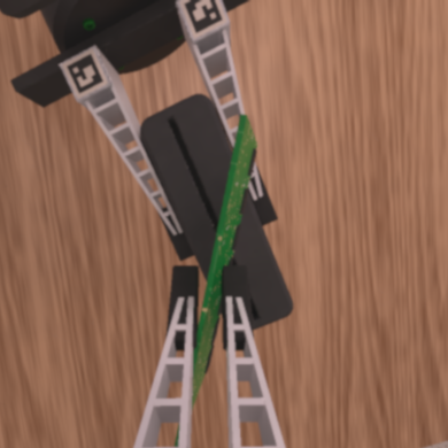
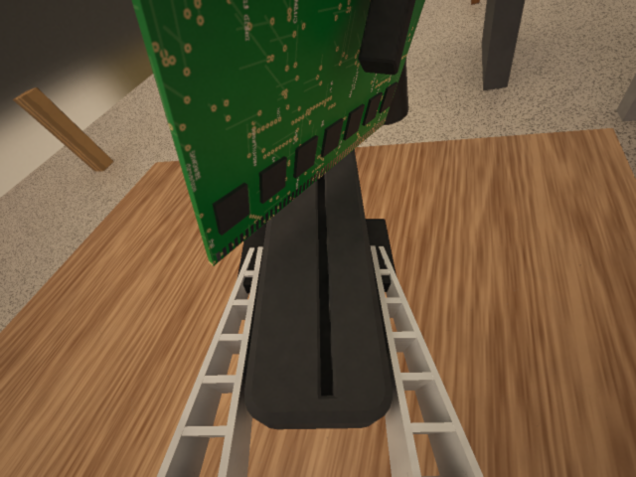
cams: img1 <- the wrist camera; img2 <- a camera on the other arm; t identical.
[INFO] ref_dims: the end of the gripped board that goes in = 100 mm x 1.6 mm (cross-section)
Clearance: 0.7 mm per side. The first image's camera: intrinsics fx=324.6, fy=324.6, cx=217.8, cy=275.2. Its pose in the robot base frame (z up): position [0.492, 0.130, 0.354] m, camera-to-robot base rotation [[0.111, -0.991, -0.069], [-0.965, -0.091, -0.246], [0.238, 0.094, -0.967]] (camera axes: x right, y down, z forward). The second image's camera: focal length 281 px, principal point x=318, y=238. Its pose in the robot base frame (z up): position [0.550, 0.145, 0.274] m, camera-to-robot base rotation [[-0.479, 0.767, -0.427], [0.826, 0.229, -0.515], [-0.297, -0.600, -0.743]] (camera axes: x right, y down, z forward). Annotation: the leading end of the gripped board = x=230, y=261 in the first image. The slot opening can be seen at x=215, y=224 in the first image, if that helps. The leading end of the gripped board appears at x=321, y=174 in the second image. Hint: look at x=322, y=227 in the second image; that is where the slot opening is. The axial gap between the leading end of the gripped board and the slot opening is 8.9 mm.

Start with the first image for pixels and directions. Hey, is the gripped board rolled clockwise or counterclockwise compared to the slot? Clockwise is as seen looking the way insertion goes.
Clockwise
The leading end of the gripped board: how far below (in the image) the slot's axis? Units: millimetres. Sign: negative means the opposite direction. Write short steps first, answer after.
Leading end at x=230, y=261, slot at x=215, y=224
Gap along the axis ≈ 8.9 mm
Pushed straight in, it lands at x=230, y=258
Its miss has a component of 33.5 px down in the image
Scale that way ≈ 2.12 px/mm
Offset = 33.5 / 2.12 = 15.8 mm
=> 15.8
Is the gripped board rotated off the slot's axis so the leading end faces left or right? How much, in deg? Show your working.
Leading end at x=230, y=261
50 mm back along its center line: x=210, y=297
If it were straight, that would be at x=229, y=287
The difference has a component of 19.9 px left
At about 3.31 px/mm, that's 19.9 / 3.31 = 6.0 mm
Its tail end leans asin(6.0 / 50) = 7° that way, so its leading end points right
=> Right, 7°
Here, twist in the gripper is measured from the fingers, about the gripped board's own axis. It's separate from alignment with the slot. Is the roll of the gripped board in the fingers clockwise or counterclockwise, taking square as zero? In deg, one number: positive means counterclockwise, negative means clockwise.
-11
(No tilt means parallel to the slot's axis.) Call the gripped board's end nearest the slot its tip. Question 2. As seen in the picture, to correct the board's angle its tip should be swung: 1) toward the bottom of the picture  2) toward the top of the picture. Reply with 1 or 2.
1
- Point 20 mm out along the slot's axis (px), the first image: x=213, y=227
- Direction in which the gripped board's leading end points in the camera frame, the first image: [0.16, -0.27, 0.95]
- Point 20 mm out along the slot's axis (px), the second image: x=323, y=182
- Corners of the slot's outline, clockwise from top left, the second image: x=316, y=144, x=323, y=144, x=333, y=388, x=320, y=388
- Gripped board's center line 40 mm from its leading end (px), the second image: x=345, y=43
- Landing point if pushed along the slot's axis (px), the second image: x=321, y=192
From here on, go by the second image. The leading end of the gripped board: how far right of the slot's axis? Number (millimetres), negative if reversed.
-0.5
